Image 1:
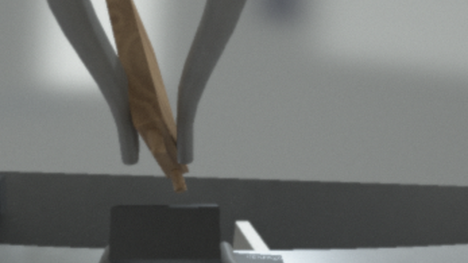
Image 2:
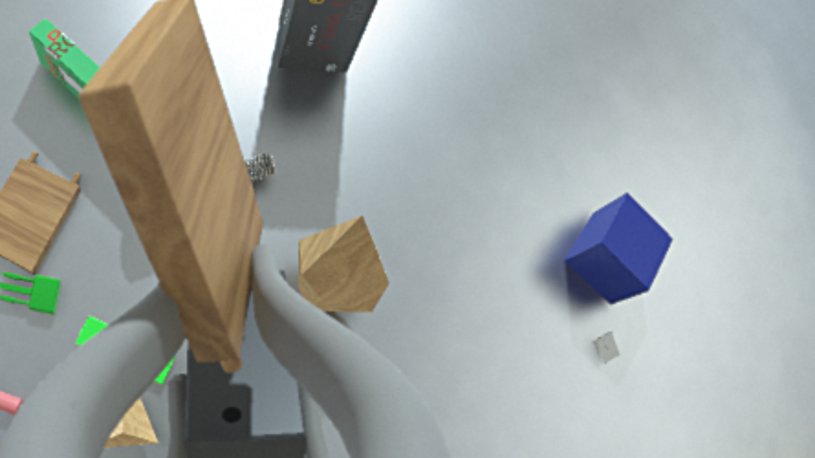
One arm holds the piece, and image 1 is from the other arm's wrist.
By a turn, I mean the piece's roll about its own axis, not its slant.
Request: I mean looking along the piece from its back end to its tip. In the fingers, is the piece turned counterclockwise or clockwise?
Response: Clockwise
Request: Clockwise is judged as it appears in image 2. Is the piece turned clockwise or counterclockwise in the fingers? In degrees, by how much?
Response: 10 degrees clockwise
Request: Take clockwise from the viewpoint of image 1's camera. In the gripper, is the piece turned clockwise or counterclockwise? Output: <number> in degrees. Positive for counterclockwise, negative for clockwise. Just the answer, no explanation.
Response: 10
